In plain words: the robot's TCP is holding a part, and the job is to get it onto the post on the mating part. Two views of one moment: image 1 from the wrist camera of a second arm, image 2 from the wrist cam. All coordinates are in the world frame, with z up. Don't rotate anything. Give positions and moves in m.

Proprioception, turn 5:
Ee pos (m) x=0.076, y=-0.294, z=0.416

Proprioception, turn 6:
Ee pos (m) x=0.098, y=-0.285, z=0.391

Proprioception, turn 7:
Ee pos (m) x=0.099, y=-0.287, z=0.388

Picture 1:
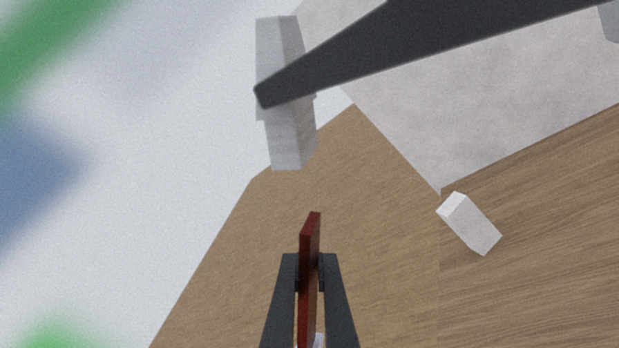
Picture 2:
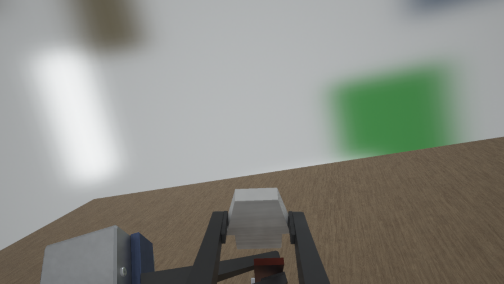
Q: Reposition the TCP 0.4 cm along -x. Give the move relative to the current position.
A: x=-0.004, y=0.000, z=0.000
